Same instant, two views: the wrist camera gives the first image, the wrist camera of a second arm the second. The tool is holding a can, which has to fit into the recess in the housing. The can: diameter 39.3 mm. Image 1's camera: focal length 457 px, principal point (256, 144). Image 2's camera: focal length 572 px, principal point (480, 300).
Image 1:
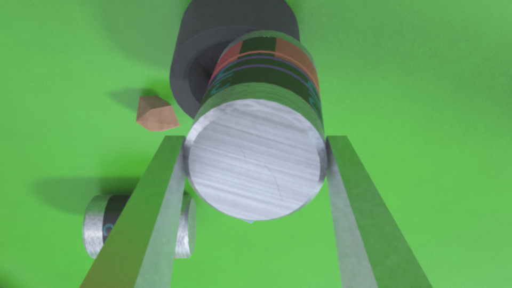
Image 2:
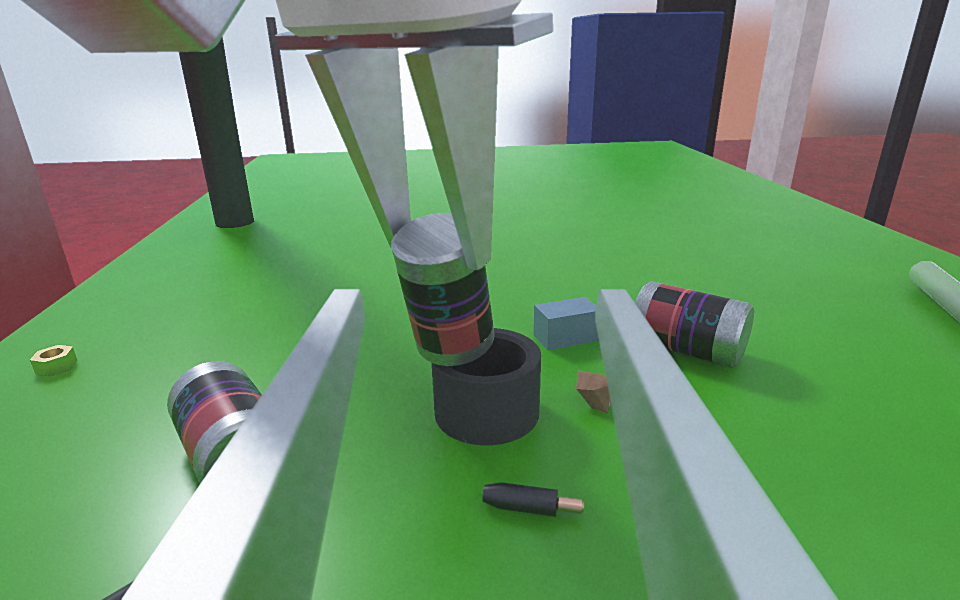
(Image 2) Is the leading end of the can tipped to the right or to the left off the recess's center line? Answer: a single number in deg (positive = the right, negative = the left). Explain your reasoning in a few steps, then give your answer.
Leading end at (455, 340)
50 mm back along its center line: (439, 258)
If it were straight, that would be at (452, 245)
The difference has a component of 11.7 px to the left
At about 2.21 px/mm, that's 11.7 / 2.21 = 5.3 mm
Its tail end leans asin(5.3 / 50) = 6° that way, so its leading end points to the right
=> 6
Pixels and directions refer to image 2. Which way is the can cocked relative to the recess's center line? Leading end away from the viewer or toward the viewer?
away
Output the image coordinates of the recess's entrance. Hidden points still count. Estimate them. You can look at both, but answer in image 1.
(237, 85)
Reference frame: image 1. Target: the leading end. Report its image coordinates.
(266, 78)
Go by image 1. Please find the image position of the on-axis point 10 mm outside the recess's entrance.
(236, 101)
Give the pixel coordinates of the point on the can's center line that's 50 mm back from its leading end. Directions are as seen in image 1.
(257, 144)
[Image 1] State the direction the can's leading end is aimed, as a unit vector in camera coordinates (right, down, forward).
[0.07, -0.51, 0.86]
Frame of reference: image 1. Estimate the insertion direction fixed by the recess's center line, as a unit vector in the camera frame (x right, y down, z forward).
[0.01, -0.71, 0.70]
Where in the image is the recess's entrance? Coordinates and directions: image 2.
(486, 352)
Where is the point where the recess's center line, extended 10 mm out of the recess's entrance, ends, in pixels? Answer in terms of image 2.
(485, 335)
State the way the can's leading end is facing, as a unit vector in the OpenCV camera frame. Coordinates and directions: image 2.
[0.12, 0.77, 0.62]
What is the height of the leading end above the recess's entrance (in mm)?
7.4 mm
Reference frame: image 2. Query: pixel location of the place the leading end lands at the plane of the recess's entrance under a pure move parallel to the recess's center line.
(456, 353)
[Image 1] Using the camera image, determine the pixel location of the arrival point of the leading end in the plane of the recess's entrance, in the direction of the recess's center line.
(266, 67)
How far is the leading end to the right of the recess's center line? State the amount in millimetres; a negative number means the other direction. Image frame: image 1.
11.7
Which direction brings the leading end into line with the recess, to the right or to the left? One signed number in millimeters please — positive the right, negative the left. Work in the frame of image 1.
-11.7
